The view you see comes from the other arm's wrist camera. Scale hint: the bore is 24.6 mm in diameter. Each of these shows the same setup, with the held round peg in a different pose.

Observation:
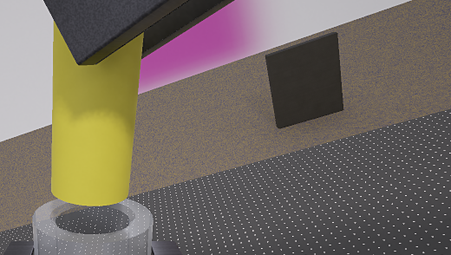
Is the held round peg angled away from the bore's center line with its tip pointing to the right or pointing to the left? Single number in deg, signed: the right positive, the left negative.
-3
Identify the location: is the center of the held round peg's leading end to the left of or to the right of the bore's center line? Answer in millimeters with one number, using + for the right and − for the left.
-0.9
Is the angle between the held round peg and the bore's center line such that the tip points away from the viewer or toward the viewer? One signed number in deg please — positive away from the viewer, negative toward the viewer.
+1
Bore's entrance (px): [92, 215]
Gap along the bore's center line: 9.3 mm

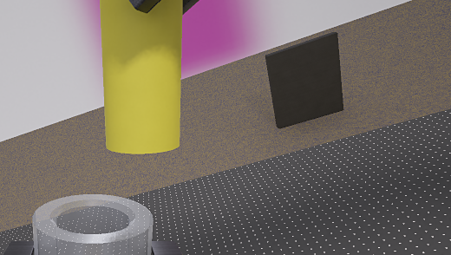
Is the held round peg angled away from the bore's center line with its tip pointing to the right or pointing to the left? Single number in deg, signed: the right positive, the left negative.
+3
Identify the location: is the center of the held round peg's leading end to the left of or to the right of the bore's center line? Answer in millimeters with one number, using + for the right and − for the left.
+15.9
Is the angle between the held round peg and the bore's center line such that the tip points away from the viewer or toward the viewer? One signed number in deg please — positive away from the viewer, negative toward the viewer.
-1
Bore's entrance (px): [92, 215]
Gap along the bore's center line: 21.1 mm

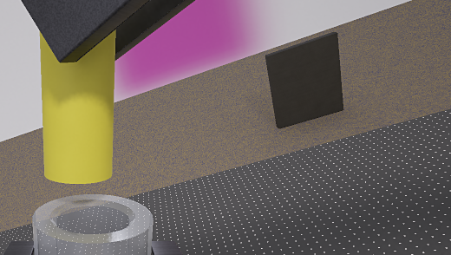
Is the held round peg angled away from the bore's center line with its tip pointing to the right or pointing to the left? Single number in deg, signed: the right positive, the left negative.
-1
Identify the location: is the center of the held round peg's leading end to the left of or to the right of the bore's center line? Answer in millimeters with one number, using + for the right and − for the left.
-4.8
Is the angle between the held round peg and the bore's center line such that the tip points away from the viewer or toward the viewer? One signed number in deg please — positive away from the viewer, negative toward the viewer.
-2
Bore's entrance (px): [92, 215]
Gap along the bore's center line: 9.2 mm

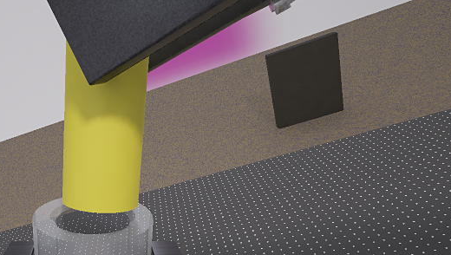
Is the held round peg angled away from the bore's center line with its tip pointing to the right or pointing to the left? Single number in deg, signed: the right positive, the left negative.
-2
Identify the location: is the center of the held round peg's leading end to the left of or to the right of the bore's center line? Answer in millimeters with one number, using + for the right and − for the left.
+2.4
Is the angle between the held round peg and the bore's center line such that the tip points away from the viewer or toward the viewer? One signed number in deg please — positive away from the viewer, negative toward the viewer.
-6
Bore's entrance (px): [92, 215]
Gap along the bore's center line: 5.1 mm

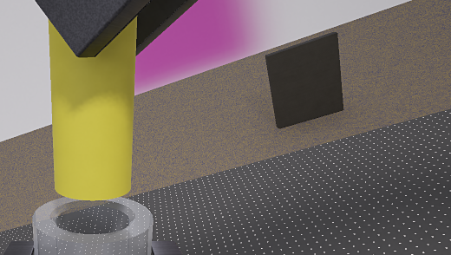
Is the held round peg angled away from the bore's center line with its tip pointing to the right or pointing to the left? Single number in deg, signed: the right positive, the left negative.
0
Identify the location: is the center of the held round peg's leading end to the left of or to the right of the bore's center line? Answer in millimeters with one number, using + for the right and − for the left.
0.0
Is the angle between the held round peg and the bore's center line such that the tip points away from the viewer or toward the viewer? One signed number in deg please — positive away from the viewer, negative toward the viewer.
0
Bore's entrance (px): [92, 215]
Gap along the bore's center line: 9.9 mm

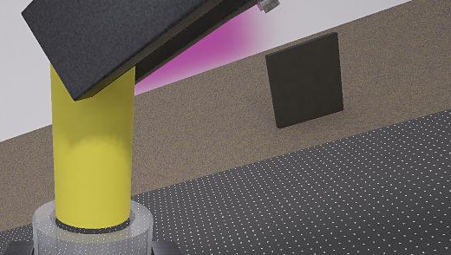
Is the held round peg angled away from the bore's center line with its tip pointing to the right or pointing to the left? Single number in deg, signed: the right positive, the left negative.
0
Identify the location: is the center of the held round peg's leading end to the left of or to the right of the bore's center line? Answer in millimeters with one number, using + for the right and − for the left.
0.0
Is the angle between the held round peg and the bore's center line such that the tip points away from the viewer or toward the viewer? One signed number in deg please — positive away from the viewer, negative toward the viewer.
0
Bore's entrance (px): [92, 215]
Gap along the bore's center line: 0.9 mm

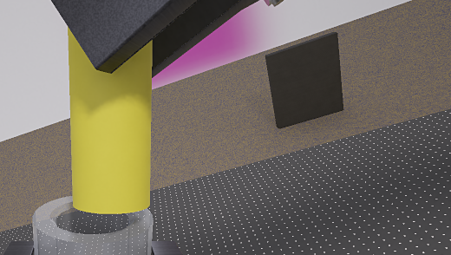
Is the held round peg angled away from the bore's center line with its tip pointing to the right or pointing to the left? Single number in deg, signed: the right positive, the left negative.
+1
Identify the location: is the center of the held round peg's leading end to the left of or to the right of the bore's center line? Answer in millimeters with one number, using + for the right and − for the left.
+5.9
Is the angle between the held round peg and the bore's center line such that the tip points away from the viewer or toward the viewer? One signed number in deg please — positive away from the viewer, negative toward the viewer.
-8
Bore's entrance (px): [92, 215]
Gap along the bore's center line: 5.1 mm

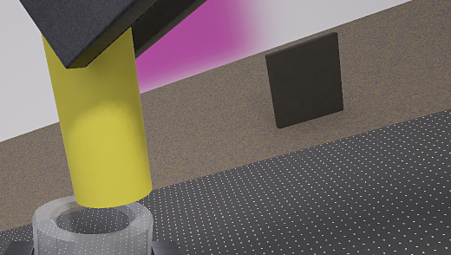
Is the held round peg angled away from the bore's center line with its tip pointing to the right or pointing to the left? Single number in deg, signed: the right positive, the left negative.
+10
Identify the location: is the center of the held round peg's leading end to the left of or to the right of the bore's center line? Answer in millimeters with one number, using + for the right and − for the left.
+6.6
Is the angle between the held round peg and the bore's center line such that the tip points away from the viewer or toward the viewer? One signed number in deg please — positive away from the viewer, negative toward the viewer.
-1
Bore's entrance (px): [92, 215]
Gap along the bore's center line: 8.9 mm
